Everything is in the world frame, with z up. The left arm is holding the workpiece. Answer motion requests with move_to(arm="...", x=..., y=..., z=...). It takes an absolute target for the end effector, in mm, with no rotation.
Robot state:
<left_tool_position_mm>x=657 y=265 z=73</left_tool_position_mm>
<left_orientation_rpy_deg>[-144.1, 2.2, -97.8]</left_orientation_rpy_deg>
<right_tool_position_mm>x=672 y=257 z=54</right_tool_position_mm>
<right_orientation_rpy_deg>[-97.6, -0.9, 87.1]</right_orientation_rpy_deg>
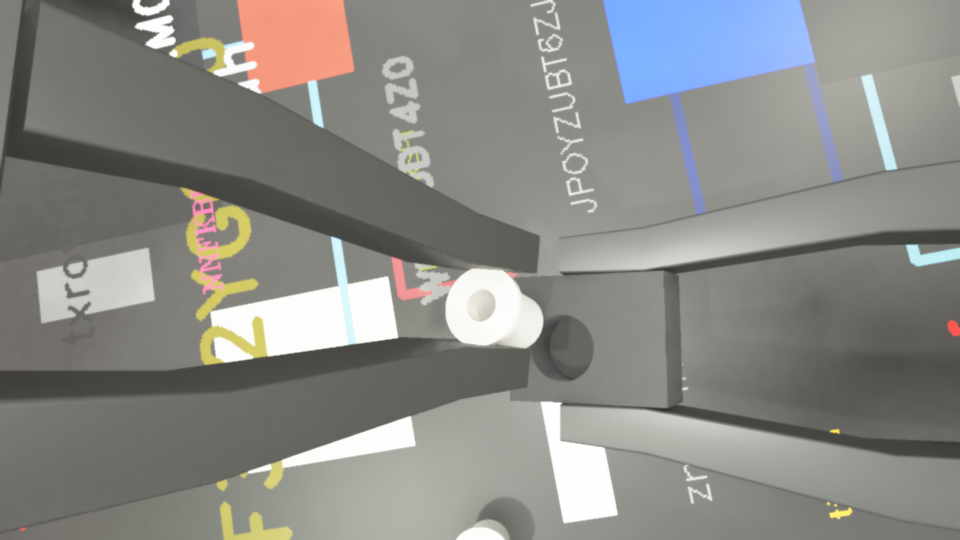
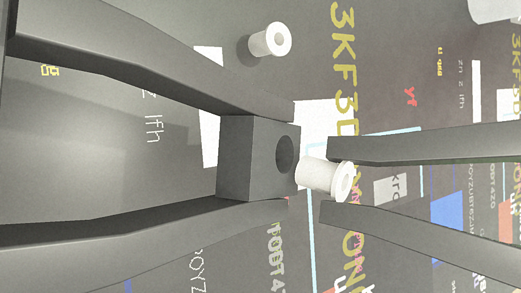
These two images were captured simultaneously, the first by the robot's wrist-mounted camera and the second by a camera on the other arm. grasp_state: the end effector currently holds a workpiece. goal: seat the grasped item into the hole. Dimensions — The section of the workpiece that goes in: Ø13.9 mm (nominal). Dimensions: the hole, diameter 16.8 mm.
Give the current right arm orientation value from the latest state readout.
[-97.6, -0.9, 87.1]
